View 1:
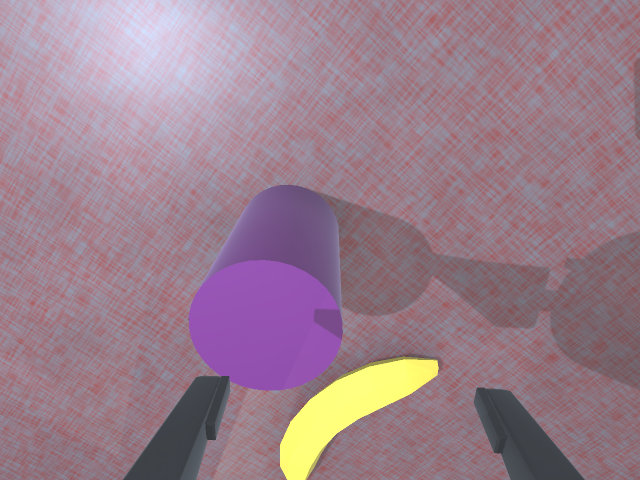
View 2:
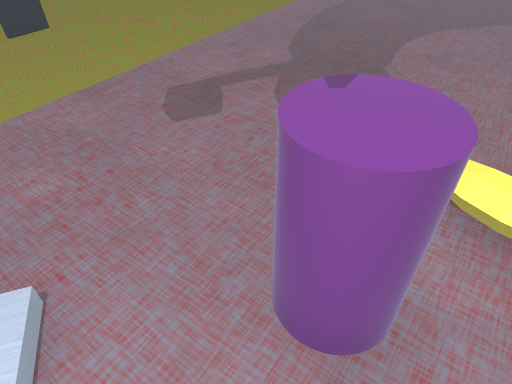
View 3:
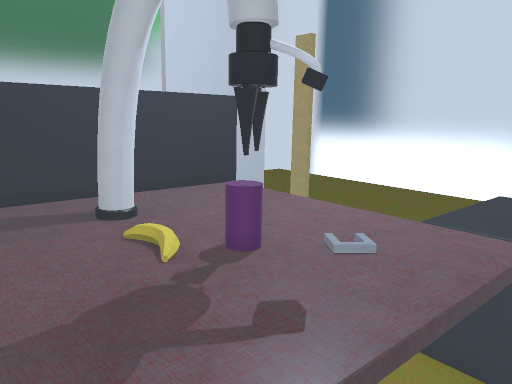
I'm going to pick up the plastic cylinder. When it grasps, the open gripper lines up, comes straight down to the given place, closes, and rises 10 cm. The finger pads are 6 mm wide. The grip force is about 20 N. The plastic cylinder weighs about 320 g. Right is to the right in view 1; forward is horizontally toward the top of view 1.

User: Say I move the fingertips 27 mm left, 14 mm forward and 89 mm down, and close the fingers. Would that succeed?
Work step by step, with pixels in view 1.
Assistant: Open fingertips: (210, 225) and (361, 231)
Their height above the table: 75 mm
Way in: clear.
The fingers overlap it by 35 mm from their tips.
They only catch its edge, so the first finger pushes it aside.
Answer: No
